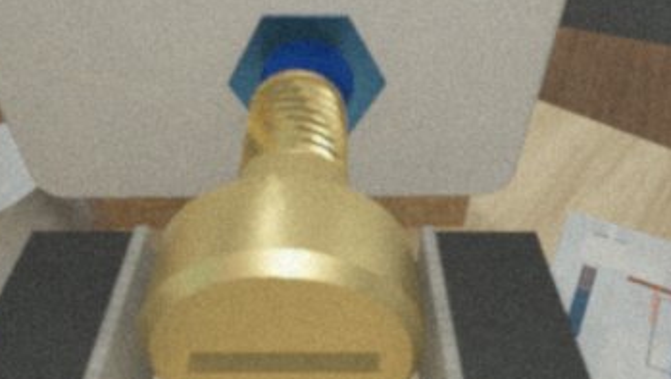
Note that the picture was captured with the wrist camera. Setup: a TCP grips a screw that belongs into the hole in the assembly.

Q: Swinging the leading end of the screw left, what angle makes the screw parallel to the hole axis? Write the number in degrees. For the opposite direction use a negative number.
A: +0.5
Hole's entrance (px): [307, 84]
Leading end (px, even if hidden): [298, 111]
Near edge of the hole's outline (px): [309, 40]
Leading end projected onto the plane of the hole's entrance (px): [299, 81]
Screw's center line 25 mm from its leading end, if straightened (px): [294, 191]
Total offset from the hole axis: 1.8 mm
